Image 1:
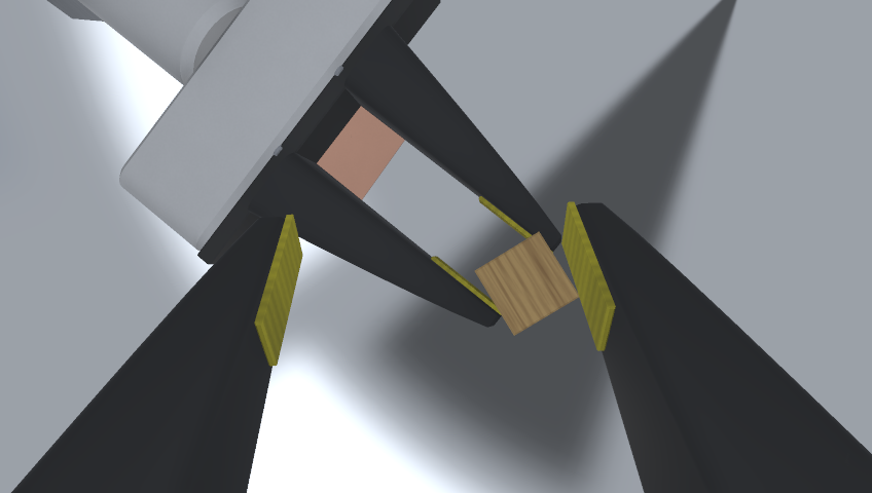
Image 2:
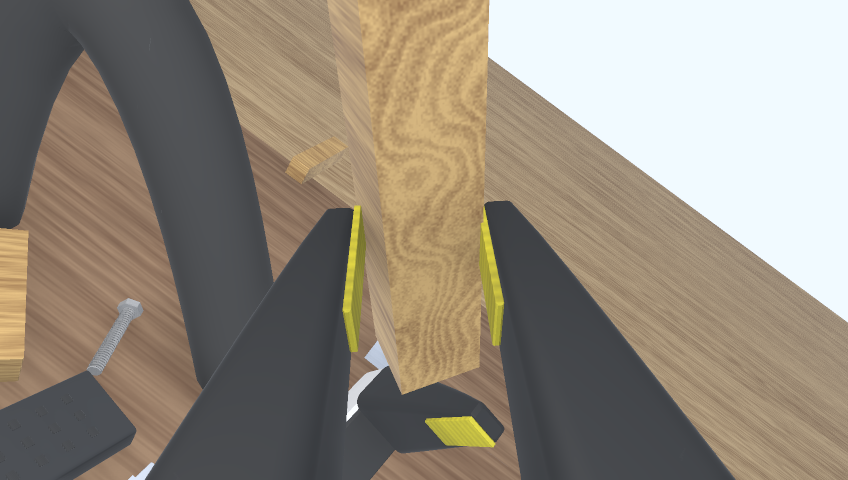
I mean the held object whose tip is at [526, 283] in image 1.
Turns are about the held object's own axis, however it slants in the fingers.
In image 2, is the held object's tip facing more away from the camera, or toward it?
away
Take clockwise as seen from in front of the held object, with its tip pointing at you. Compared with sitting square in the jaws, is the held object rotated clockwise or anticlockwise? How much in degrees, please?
clockwise, 20°
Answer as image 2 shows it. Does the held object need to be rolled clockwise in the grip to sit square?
yes
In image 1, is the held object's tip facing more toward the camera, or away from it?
toward
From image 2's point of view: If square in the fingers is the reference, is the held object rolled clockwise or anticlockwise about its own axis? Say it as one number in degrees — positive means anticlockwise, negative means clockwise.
20
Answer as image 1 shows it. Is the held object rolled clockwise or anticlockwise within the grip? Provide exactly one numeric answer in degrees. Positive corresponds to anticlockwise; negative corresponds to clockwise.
-20
